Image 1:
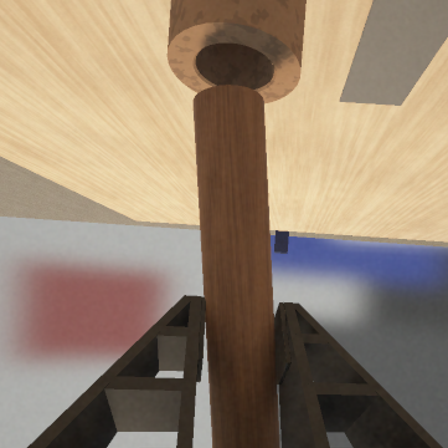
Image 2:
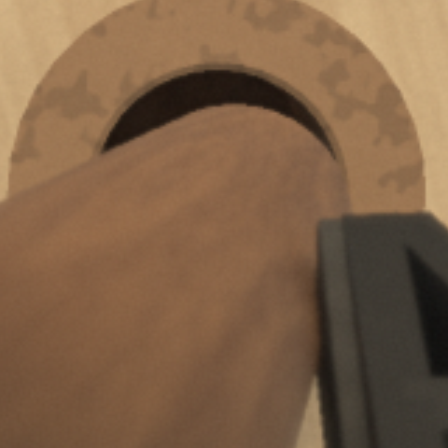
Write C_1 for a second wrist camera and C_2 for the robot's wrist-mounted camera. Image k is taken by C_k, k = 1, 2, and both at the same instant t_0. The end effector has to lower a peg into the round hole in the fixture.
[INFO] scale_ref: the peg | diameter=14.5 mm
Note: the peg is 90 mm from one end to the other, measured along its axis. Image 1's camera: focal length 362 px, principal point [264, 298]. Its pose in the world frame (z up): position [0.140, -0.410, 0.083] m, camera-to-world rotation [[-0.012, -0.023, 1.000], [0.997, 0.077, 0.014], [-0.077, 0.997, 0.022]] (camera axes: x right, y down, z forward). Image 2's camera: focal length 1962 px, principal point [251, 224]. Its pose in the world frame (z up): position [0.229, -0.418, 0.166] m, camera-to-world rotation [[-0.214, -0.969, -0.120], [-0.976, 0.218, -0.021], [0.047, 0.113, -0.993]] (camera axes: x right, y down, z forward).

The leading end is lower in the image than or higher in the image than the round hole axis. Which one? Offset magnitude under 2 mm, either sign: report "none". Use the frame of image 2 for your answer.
none

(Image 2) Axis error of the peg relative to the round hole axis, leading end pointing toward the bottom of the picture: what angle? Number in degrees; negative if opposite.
0

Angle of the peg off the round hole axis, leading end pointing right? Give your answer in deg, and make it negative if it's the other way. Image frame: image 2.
7
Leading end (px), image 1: [228, 103]
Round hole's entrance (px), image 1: [234, 71]
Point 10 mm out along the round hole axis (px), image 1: [231, 119]
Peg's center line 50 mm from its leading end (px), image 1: [241, 346]
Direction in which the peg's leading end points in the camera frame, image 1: [-0.05, -1.00, -0.06]
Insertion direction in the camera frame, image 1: [0.08, -1.00, -0.02]
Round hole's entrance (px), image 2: [217, 194]
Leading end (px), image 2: [235, 222]
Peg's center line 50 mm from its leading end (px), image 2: [109, 370]
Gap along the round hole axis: 7 mm
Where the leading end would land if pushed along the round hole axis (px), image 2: [230, 210]
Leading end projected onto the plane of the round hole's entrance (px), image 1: [231, 67]

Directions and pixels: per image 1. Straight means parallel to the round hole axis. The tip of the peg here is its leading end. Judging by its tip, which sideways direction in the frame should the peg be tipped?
Right

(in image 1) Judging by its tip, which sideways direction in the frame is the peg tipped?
Left
